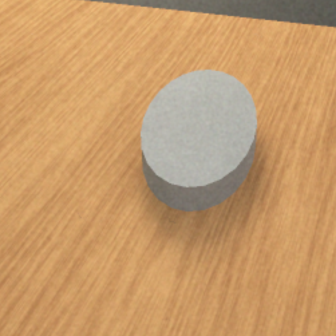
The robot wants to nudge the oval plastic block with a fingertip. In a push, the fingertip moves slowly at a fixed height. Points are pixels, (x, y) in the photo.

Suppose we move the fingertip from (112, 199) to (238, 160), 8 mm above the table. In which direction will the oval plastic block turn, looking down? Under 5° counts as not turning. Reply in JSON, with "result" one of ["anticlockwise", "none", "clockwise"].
{"result": "anticlockwise"}
